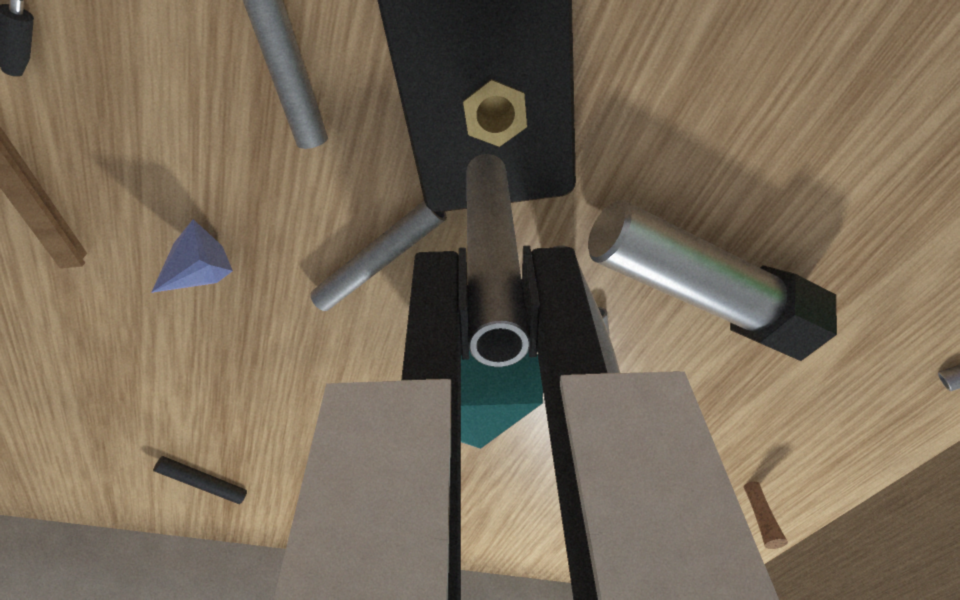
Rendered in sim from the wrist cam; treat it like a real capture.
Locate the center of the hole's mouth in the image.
(495, 114)

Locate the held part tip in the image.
(486, 172)

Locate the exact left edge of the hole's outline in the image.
(476, 116)

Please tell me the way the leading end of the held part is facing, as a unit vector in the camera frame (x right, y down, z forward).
[-0.02, -0.62, 0.79]

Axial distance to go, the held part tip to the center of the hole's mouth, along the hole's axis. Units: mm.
38.2 mm

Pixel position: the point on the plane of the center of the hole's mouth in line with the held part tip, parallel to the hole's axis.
(482, 118)

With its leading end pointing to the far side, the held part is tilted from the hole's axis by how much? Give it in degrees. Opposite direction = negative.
4

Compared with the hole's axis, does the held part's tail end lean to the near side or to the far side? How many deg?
Near side, 4 deg
